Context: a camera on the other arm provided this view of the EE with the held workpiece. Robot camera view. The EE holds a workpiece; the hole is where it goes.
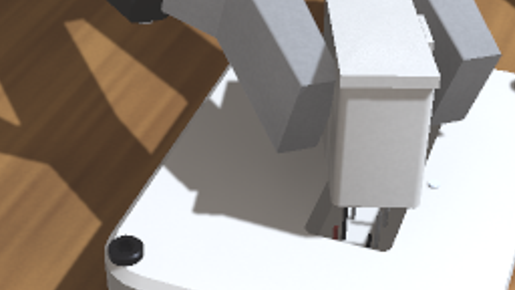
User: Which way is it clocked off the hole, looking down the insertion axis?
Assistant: Counterclockwise
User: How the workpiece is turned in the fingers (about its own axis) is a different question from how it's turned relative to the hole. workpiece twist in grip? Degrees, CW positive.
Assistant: +23°
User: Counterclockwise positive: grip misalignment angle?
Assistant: -23°
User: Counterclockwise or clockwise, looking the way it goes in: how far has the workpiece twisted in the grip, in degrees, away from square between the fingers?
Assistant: clockwise, 23 degrees
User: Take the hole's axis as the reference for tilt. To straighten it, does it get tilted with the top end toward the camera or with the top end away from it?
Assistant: Top toward
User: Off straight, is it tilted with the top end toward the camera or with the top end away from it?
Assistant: Top away
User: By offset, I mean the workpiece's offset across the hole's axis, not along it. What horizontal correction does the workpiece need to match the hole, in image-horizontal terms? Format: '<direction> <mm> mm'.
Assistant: right 2.5 mm
